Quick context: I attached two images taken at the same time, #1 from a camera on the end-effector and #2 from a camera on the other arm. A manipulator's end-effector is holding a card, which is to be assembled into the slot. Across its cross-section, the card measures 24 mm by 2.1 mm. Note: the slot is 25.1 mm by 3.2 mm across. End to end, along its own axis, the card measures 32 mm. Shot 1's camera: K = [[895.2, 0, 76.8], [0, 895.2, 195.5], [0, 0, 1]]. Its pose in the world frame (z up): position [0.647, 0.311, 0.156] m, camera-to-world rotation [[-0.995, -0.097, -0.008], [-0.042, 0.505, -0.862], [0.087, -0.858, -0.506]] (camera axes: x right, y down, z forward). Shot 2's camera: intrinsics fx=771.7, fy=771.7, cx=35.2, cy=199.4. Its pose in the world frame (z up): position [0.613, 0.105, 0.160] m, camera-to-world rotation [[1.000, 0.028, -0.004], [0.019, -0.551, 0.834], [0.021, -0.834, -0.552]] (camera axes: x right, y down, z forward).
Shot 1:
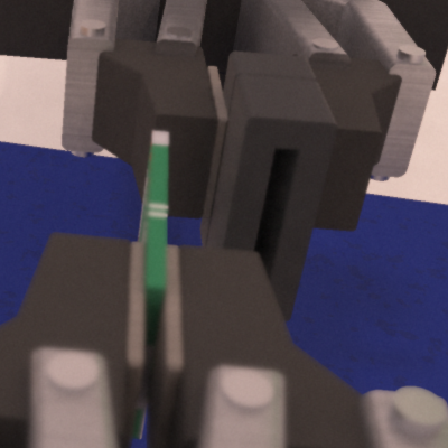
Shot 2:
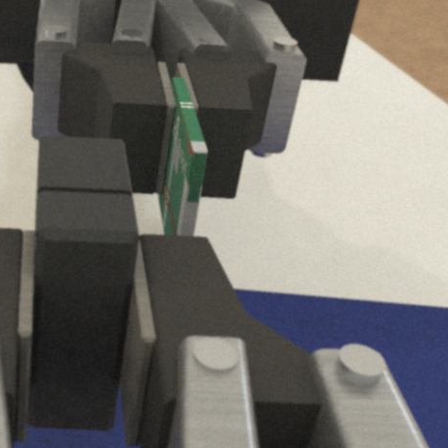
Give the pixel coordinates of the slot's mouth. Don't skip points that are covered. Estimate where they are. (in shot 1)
(270, 226)
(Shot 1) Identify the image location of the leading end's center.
(150, 203)
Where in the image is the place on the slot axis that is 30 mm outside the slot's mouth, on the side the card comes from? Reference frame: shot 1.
(307, 370)
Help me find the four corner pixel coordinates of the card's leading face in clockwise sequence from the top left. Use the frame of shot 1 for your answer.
(152, 129), (168, 131), (148, 269), (134, 268)
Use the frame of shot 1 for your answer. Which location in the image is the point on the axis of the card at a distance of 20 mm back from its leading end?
(146, 297)
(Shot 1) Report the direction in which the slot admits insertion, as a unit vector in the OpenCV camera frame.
[0.04, -0.52, 0.85]
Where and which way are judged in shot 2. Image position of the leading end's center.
(189, 222)
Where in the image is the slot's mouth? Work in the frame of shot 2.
(73, 235)
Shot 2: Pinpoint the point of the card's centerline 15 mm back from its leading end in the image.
(179, 178)
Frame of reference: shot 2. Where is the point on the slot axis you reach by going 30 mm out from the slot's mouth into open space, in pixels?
(70, 143)
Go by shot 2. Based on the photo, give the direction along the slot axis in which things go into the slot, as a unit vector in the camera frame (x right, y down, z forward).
[-0.02, 0.54, -0.84]
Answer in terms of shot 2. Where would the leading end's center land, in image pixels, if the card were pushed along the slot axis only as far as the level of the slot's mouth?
(190, 225)
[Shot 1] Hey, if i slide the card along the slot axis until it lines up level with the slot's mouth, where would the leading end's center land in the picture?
(150, 200)
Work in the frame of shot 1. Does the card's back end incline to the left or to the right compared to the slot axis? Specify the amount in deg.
3.4 deg left
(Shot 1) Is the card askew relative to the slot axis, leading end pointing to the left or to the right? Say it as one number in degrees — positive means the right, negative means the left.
+3.4
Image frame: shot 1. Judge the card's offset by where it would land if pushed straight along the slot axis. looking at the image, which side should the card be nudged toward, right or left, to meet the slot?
right
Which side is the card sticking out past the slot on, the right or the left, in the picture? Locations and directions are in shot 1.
left
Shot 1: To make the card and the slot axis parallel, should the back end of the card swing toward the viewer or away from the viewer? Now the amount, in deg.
2.8 deg toward
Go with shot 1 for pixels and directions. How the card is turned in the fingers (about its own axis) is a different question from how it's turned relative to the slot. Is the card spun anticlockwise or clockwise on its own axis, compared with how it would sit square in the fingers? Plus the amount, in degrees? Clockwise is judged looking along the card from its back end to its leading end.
0.1 deg clockwise
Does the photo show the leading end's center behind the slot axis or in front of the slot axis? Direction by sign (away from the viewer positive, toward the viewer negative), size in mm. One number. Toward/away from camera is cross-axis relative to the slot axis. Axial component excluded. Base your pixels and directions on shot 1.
-7.4
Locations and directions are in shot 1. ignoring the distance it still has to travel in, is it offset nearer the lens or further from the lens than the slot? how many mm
nearer the lens, 7.4 mm
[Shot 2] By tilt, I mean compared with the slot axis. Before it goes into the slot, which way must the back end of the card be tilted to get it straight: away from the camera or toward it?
The back end must be tilted 4.1° toward the camera.
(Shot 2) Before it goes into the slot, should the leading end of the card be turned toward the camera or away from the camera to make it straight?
away
